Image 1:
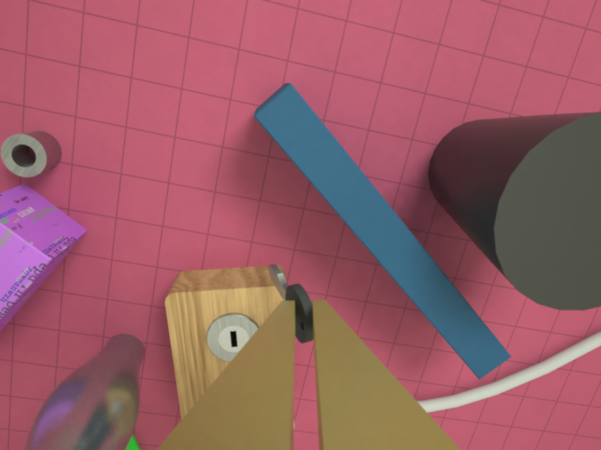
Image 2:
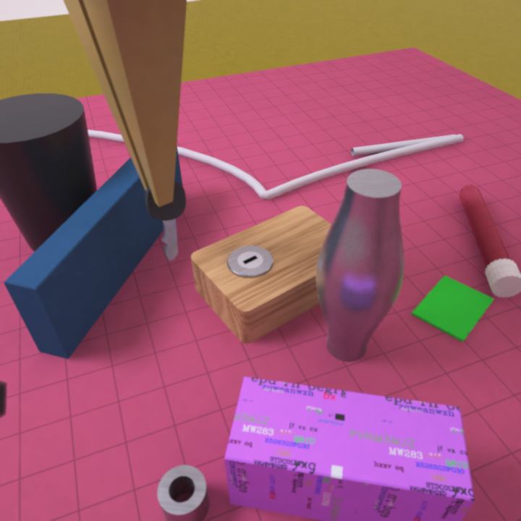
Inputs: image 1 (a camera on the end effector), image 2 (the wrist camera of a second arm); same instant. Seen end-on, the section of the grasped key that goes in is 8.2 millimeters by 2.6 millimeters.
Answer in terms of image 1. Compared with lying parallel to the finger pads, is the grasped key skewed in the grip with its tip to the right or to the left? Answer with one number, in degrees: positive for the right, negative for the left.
-22

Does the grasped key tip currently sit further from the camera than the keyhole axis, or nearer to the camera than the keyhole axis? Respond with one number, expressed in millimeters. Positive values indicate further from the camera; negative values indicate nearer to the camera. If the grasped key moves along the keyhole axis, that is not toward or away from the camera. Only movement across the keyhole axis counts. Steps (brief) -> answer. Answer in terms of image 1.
Image 1: tip at (271,266), keyhole at (233,339)
Image 2: tip at (170,259), keyhole at (250,259)
Let g be the gap along the axis, d the offset away from image 1's camera, and s the offset to the right in image 1
s ≈ 14.7 mm
In image 1 it looks -31.8 mm out along the axis: 0.53 g + 0.85 d - 0.05 s = -31.8
In image 2 it looks 1.7 mm out along the axis: 0.75 g + 0.29 d + 0.59 s = 1.7
Solving: g = 6.4 mm, d = -40.5 mm
So: -40.5

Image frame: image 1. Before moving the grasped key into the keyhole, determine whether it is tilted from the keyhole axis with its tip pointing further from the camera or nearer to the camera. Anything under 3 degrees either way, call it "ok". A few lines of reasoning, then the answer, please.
Tip at (271,266)
30 mm back along its center line: (297,309)
If it were straight, that would be at (272,297)
The difference has a component of 13.2 px further from the camera
At about 2.39 px/mm, that's 13.2 / 2.39 = 5.5 mm
Its rear end leans asin(5.5 / 30) = 11° that way, so its tip points nearer to the camera
So: nearer

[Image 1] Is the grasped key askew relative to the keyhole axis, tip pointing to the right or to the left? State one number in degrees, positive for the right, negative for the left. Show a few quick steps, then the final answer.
Tip at (271,266)
30 mm back along its center line: (297,309)
If it were straight, that would be at (272,297)
The difference has a component of 26.8 px to the right
At about 2.64 px/mm, that's 26.8 / 2.64 = 10.2 mm
Its rear end leans asin(10.2 / 30) = 20° that way, so its tip points to the left
So: -20

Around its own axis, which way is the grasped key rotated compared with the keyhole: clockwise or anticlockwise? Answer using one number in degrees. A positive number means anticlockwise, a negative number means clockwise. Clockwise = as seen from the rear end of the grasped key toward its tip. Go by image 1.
-1

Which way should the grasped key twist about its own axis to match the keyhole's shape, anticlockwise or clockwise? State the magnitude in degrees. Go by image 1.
anticlockwise, 1 degree
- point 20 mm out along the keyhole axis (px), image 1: (230,364)
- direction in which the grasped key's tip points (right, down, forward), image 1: [-0.39, -0.47, 0.79]
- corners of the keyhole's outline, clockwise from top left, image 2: (242,261), (255,255), (258,258), (245,264)
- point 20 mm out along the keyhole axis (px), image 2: (249,231)
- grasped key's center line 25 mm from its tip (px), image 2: (166,213)
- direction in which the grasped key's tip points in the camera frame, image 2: [0.01, 0.95, 0.32]
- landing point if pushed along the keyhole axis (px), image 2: (171,268)
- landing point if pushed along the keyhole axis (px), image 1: (271,261)
